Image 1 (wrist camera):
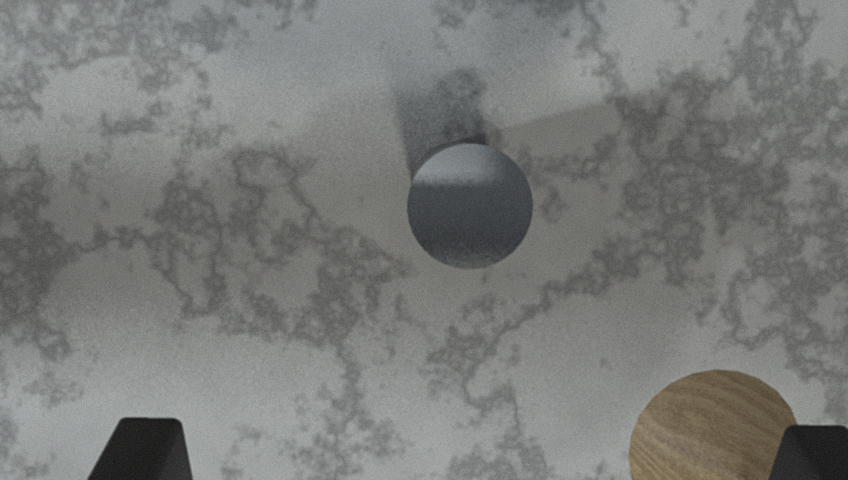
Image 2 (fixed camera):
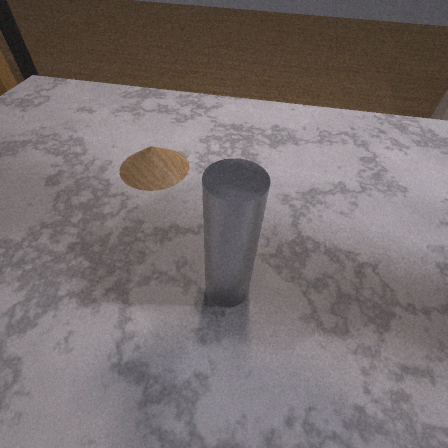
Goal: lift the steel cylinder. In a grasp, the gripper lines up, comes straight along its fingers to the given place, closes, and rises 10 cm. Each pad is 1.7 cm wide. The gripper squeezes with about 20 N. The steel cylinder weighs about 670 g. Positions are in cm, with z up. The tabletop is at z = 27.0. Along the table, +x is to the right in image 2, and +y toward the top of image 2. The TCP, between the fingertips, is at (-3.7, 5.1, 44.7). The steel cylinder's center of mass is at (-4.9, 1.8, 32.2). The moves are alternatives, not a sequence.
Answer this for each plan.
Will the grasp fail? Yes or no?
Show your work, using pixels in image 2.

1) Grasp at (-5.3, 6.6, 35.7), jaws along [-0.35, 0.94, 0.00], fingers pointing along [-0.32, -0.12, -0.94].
Open fingertips: (203, 115) and (257, 200)
Their height above the table: 8.7 cm
Way in: a finger hits the steel cylinder at (267, 174).
Answer: Yes

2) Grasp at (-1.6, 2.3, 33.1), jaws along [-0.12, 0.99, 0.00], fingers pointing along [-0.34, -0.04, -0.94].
Open fingertips: (269, 179) and (312, 301)
Their height above the table: 6.1 cm
Way in: clear.
Between the pads: nothing. They close 1.0 cm to the side of it.
Answer: Yes

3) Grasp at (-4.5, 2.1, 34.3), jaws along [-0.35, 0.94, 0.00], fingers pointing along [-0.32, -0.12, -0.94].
Open fingertips: (212, 168) and (278, 288)
Their height above the table: 7.3 cm
Way in: clear.
The fingers overlap it by 3.3 cm from their tips.
Width at the pads: 3.2 cm
Once gripped, the pads press on it head-on.
Weight: about 670 g
Center of mass: (230, 245)
The pads can hold that.
Answer: No

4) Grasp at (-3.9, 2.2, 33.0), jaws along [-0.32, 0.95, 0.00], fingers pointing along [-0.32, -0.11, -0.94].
Open fingertips: (224, 182) and (283, 301)
Their height above the table: 6.0 cm
Way in: clear.
The fingers overlap it by 3.8 cm from their tips.
Width at the pads: 3.1 cm
Once gripped, the pads press on it about 15° from head-on.
Weight: about 670 g
Center of mass: (230, 245)
The pads can hold that.
Answer: No

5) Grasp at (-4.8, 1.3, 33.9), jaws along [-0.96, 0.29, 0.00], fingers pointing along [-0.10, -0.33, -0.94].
Open fingertips: (156, 214) and (319, 254)
Their height above the table: 6.9 cm
Way in: clear.
The fingers overlap it by 4.0 cm from their tips.
Width at the pads: 3.2 cm
Once gripped, the pads press on it head-on.
Weight: about 670 g
Center of mass: (230, 245)
The pads can hold that.
Answer: No
